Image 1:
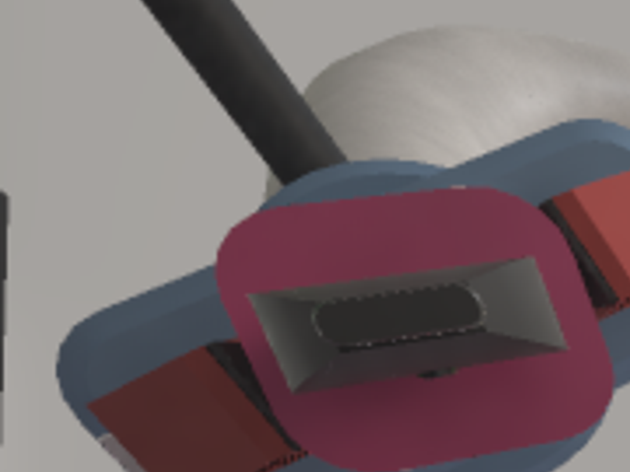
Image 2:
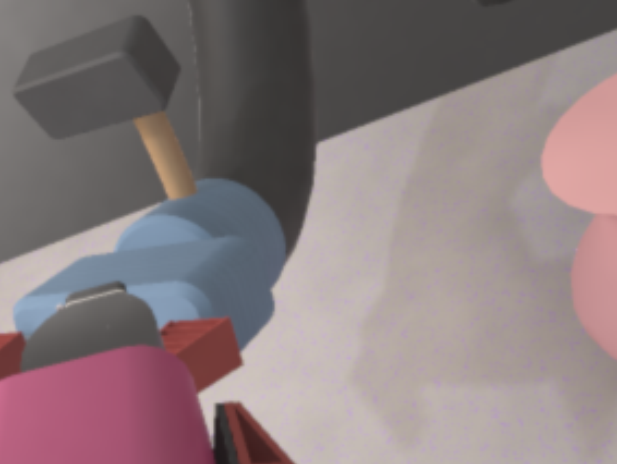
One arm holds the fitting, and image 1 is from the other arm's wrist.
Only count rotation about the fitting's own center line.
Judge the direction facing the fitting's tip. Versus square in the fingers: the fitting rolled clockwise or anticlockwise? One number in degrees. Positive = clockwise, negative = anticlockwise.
16
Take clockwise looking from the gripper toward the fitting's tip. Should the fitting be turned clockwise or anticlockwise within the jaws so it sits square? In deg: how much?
16° clockwise
